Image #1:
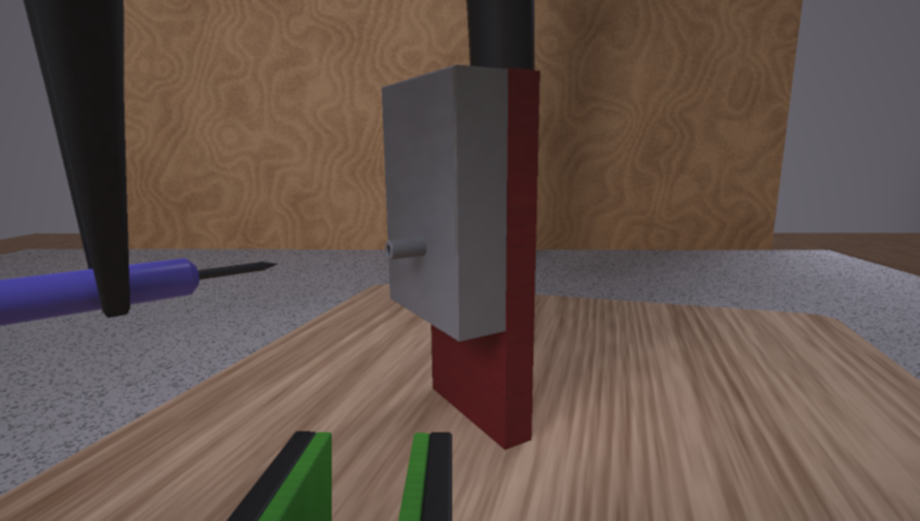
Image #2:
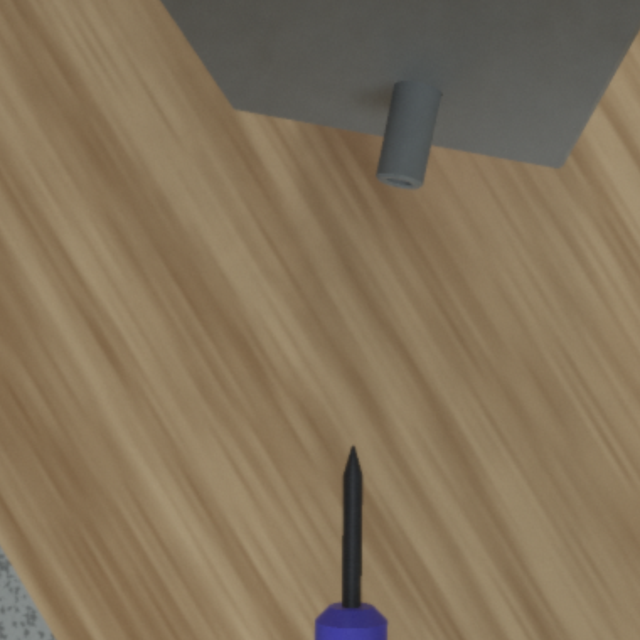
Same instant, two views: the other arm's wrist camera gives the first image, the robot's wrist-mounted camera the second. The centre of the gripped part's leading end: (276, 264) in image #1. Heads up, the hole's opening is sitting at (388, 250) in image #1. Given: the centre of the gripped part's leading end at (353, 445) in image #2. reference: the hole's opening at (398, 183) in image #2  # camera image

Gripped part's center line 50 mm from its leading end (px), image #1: (70, 293)
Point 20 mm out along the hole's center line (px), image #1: (330, 257)
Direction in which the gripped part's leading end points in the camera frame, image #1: [0.75, -0.13, 0.65]
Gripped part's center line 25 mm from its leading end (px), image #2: (351, 623)
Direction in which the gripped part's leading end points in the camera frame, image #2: [0.01, -1.00, -0.01]
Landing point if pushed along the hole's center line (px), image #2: (406, 184)
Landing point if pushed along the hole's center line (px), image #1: (389, 251)

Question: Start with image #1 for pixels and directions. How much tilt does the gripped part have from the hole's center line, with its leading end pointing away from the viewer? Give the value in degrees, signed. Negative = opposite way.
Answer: 11

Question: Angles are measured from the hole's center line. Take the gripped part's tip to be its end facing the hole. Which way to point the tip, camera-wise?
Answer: Toward the camera.

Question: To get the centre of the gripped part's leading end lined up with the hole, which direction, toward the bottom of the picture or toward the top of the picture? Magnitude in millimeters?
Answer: Up, 0.3 mm

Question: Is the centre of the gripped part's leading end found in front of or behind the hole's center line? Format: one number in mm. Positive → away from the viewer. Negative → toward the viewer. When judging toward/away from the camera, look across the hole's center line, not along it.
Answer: -1.0

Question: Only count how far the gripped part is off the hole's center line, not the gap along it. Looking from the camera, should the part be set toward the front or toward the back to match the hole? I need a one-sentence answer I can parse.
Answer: It should be set toward the back.

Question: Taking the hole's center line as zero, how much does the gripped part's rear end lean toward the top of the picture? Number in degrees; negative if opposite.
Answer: -1
